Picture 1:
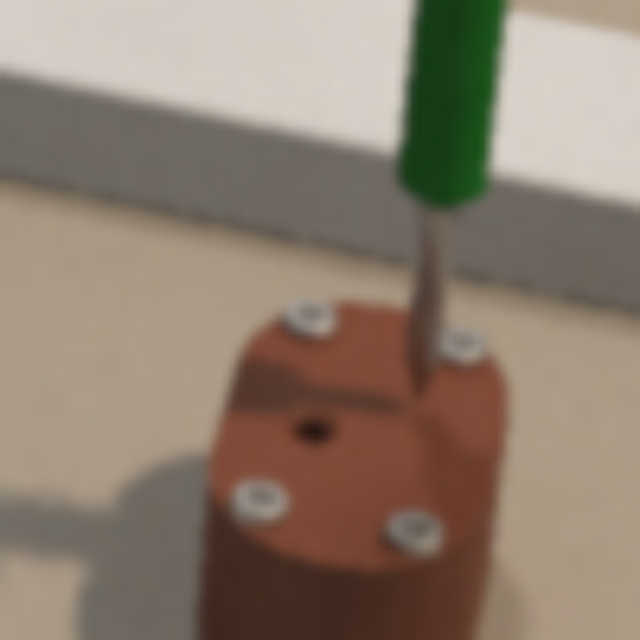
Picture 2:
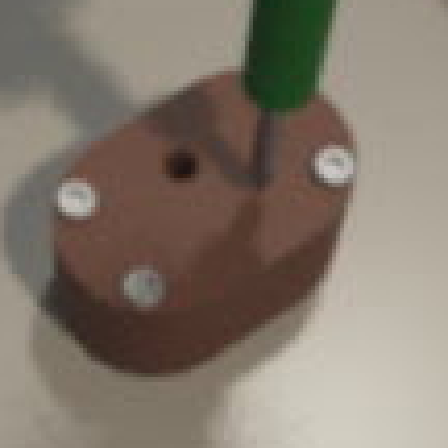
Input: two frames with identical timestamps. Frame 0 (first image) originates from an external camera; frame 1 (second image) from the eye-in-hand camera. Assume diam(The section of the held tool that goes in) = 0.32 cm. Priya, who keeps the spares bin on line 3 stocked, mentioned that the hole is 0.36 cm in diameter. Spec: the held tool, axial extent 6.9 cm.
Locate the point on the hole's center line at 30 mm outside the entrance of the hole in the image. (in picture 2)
(194, 18)

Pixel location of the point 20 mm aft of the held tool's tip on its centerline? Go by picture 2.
(275, 100)

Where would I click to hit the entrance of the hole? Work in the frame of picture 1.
(312, 426)

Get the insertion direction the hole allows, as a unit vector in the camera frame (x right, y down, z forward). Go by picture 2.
[0.00, 0.32, 0.95]

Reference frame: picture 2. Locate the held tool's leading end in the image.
(259, 190)

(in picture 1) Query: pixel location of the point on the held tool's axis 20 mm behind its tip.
(437, 218)

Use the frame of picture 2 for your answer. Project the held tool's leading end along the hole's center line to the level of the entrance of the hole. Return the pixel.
(258, 195)

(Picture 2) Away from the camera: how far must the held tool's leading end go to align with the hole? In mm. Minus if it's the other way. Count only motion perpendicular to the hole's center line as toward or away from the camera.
2.8

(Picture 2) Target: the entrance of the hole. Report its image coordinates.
(180, 163)

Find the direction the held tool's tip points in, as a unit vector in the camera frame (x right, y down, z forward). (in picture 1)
[0.00, 0.88, 0.47]

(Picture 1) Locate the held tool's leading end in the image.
(418, 400)

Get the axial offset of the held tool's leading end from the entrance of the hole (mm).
1.0

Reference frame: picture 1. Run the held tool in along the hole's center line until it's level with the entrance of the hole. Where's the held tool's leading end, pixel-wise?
(417, 409)

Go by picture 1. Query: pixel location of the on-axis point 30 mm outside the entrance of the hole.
(338, 149)

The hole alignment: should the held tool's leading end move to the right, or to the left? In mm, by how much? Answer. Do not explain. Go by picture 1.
9.0 mm left
